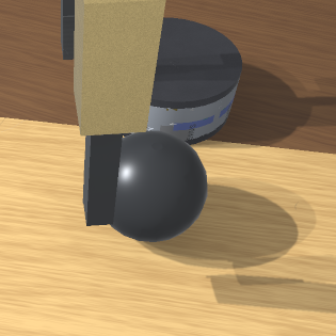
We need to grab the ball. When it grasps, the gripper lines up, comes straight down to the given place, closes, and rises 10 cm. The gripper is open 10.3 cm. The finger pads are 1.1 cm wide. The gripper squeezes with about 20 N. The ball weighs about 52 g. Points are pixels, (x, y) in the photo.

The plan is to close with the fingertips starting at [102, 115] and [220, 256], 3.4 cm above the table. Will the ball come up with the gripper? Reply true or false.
true
